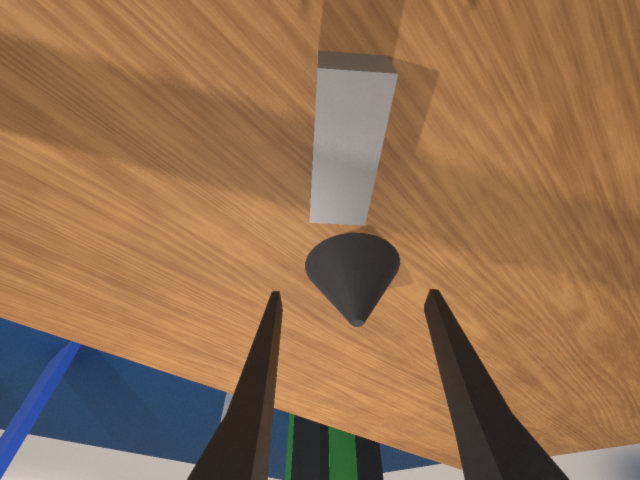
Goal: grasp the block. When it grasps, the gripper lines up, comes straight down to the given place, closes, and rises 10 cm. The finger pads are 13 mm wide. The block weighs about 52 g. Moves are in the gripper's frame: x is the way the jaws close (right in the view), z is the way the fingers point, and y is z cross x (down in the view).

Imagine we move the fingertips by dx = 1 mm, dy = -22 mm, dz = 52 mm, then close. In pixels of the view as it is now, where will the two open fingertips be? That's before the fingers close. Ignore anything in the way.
(289, 173) and (411, 170)

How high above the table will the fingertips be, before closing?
31 mm

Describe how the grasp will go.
The fingers miss it, and close on air.

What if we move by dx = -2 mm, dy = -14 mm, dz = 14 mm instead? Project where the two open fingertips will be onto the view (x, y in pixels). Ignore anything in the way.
(274, 246) and (419, 244)

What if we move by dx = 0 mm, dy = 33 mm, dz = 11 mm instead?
(291, 320) and (405, 319)

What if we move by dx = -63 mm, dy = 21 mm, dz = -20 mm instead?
(116, 377) and (258, 376)

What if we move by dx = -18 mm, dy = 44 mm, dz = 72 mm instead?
(271, 246) and (355, 245)

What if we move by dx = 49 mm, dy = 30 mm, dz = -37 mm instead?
(421, 434) and (577, 433)

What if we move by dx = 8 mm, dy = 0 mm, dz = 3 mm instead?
(302, 291) and (445, 289)

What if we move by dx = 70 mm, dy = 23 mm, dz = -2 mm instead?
(453, 333) and (584, 332)
